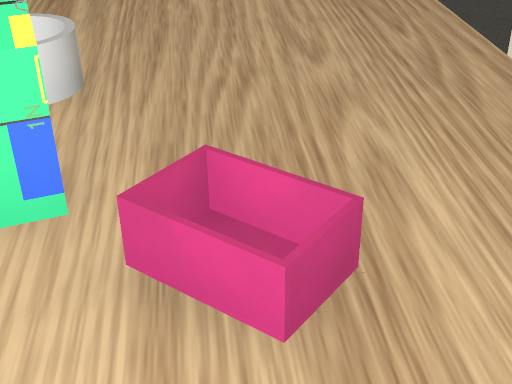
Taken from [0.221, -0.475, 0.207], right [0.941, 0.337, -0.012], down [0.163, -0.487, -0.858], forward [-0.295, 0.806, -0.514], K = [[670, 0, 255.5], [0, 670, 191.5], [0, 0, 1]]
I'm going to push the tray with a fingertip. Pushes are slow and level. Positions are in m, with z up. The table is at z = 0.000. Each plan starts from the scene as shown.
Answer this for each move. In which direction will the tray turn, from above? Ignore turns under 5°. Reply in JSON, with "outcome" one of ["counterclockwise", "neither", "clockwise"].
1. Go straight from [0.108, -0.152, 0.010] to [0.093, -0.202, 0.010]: {"outcome": "counterclockwise"}
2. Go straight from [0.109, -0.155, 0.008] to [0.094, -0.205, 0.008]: {"outcome": "counterclockwise"}
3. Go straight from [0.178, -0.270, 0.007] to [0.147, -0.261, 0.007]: {"outcome": "clockwise"}
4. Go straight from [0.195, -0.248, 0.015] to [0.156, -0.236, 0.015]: {"outcome": "neither"}
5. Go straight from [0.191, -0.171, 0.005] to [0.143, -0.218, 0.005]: {"outcome": "clockwise"}
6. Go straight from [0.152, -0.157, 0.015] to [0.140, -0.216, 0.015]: {"outcome": "clockwise"}
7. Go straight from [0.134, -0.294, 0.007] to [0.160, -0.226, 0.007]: {"outcome": "counterclockwise"}
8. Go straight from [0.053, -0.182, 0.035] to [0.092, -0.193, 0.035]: {"outcome": "clockwise"}
